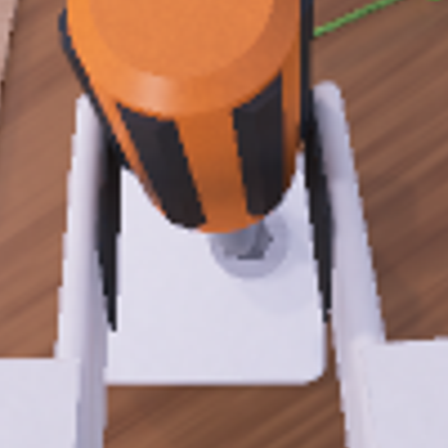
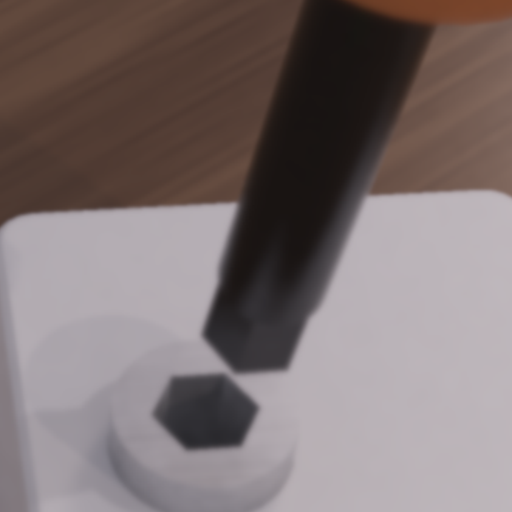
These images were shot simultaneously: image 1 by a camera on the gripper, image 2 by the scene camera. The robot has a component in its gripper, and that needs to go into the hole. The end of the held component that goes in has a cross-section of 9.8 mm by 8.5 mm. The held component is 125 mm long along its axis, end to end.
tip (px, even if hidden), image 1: [235, 237]
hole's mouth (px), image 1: [249, 239]
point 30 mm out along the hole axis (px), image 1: [250, 238]
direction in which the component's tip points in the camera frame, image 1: [0.06, 0.37, 0.93]
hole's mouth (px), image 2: [206, 411]
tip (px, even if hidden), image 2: [251, 335]
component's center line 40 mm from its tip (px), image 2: [347, 72]
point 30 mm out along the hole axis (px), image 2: [238, 182]
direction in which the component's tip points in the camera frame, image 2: [-0.17, 0.53, 0.83]
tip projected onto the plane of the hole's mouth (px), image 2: [239, 412]
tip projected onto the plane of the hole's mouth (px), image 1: [235, 237]
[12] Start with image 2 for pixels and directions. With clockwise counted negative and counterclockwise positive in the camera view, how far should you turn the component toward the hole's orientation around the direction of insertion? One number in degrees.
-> -2°
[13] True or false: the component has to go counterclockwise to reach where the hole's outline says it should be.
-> False.
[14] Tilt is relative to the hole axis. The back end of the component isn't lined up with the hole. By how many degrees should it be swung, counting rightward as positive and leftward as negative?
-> -6°
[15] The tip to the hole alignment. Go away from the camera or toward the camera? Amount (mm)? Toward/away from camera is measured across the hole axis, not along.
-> toward, 0.4 mm
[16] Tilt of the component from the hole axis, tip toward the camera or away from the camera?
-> away
